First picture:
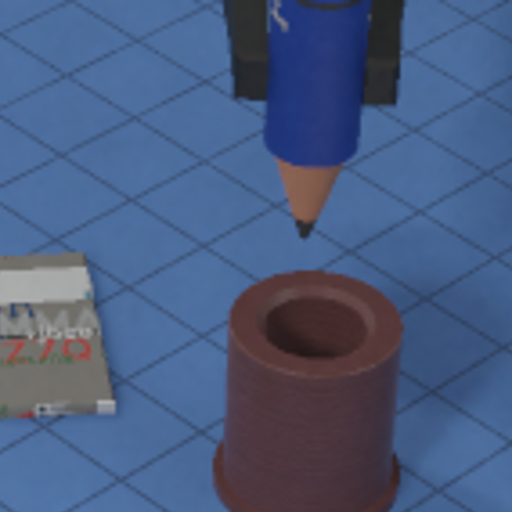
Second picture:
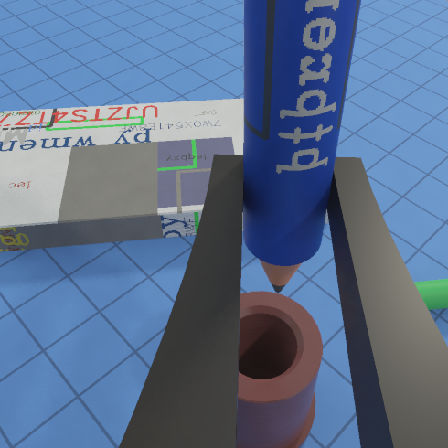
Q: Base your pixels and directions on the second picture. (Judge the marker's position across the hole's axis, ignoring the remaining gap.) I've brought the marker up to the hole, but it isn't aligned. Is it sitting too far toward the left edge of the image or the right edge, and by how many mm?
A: The right edge, 3.2 mm
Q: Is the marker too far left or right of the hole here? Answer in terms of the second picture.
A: right
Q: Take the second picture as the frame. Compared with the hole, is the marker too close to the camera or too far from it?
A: Too far
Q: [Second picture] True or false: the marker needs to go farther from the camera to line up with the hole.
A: False
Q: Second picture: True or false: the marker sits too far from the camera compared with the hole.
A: True
